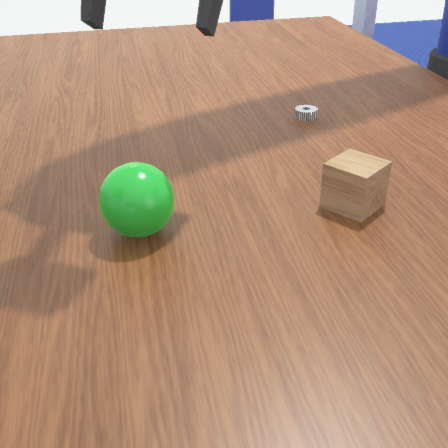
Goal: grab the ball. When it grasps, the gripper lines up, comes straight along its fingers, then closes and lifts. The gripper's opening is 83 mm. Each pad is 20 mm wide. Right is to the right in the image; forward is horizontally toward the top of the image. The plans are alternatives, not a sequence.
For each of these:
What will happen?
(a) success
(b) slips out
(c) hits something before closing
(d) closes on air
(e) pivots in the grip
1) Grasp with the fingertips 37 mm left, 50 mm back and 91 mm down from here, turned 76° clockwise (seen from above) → b
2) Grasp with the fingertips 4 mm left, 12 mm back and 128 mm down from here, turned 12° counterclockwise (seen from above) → d
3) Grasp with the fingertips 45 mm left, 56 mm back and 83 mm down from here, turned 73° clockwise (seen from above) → d
